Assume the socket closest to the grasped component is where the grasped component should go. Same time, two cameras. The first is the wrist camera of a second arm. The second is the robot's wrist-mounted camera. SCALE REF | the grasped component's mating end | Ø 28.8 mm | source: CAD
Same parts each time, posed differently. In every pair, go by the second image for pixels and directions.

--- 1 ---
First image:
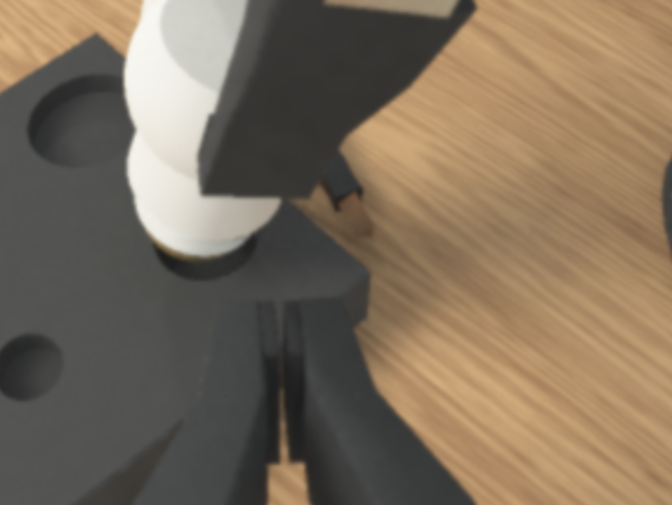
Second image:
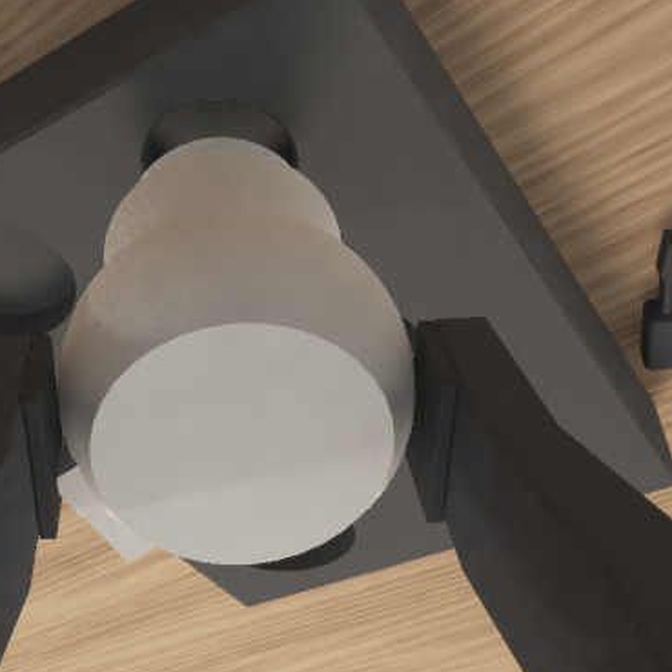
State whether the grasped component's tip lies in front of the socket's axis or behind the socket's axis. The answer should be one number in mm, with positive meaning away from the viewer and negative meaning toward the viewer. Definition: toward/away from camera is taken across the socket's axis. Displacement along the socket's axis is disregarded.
+2.6

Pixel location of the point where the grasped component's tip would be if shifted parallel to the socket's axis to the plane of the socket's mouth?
[218, 173]

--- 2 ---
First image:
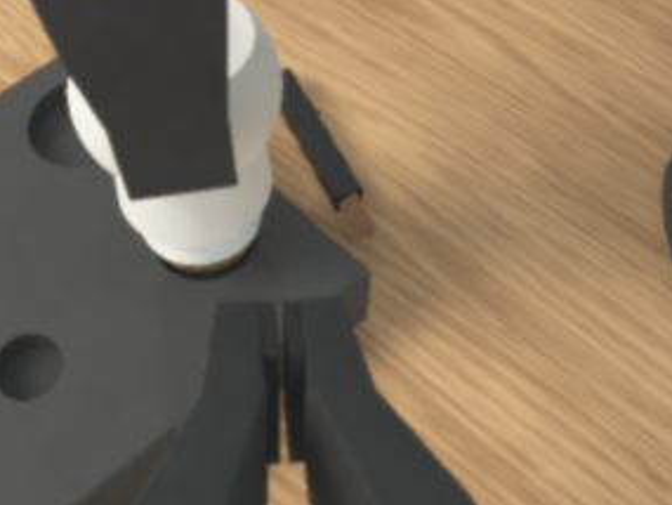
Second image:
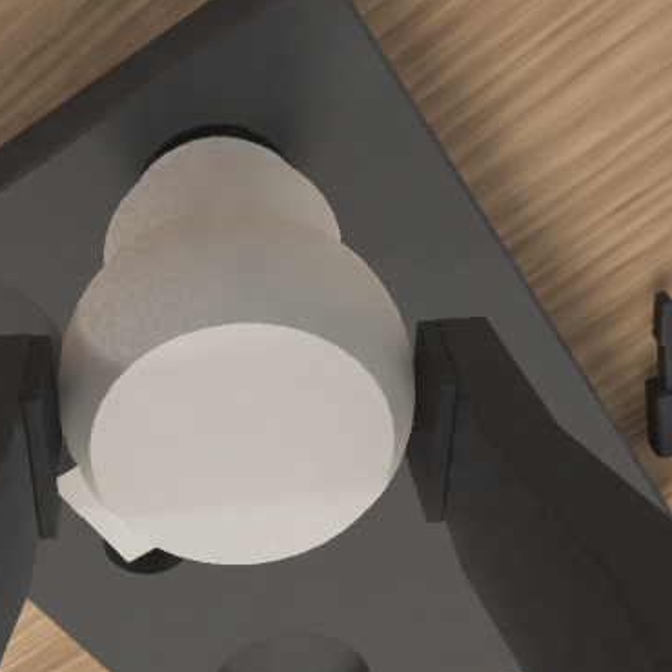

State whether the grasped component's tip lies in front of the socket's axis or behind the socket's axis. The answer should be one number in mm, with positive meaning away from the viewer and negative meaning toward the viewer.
0.0

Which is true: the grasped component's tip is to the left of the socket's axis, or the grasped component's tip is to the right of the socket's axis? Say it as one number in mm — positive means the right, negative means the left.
0.0

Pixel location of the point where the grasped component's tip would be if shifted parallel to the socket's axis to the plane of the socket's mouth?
[217, 199]

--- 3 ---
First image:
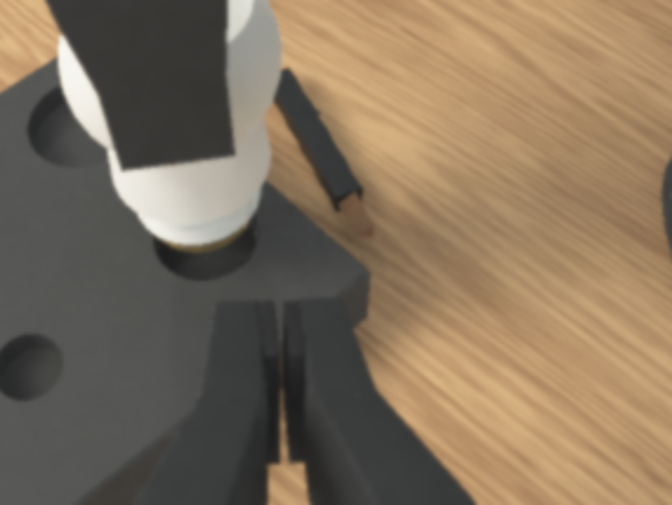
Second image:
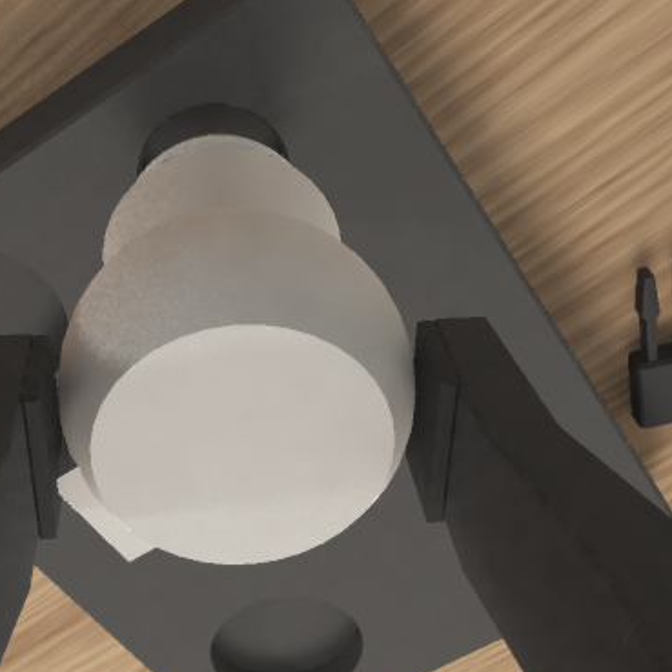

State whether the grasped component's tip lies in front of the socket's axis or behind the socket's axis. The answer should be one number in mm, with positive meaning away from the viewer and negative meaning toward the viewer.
-0.1

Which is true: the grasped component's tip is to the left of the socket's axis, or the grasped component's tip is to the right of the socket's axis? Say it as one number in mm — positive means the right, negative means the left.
0.0

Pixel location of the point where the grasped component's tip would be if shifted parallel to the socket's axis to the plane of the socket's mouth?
[213, 174]

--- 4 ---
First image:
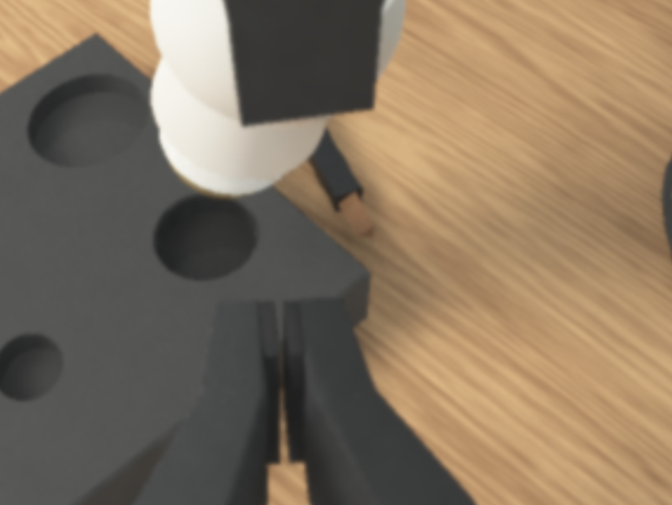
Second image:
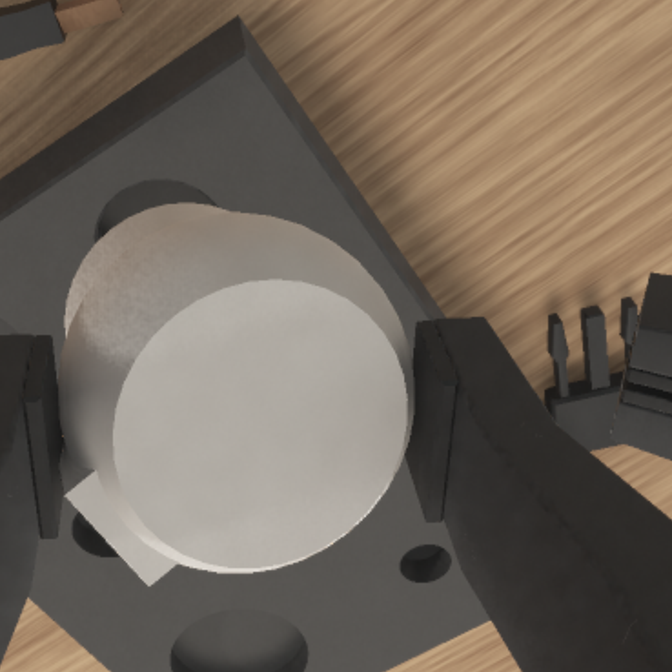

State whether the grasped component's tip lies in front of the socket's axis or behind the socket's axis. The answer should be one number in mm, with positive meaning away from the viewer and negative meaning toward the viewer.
-8.5

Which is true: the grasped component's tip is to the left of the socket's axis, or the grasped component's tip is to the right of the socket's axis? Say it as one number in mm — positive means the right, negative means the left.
-0.4

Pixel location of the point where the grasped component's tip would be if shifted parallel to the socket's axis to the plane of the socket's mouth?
[159, 206]

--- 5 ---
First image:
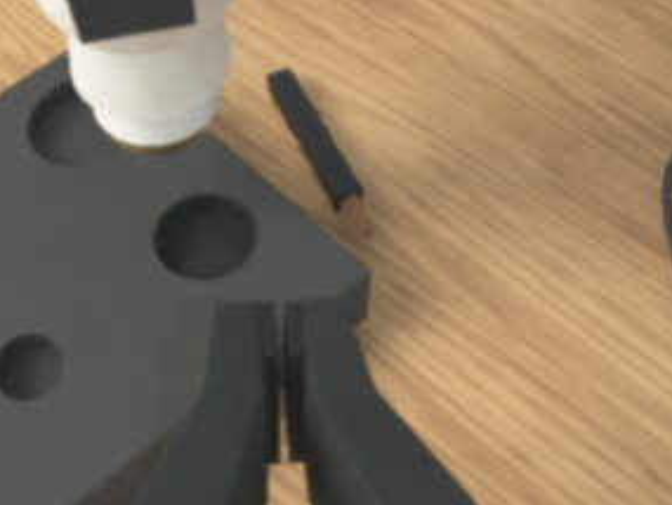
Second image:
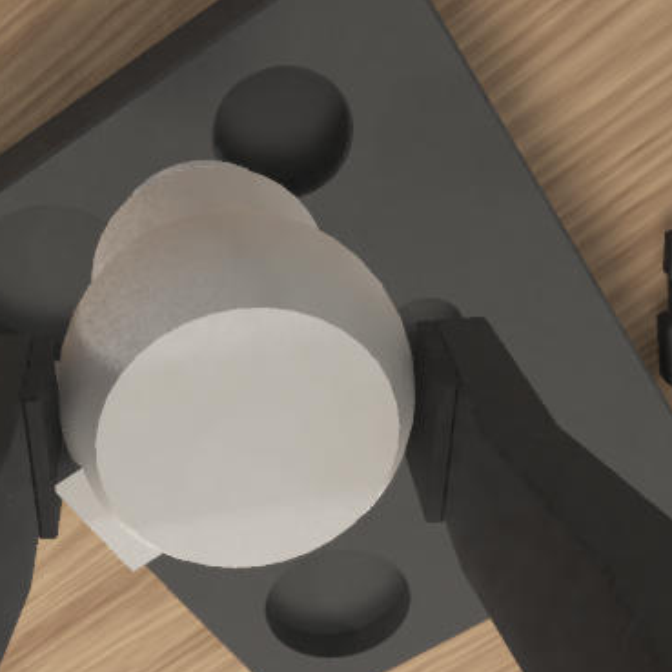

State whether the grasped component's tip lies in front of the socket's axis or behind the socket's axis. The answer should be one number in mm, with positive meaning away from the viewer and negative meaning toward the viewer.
+3.6

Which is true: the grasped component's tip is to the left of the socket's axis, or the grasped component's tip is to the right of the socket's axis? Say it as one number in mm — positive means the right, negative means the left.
-20.7

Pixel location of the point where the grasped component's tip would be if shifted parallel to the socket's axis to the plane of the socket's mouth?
[193, 170]
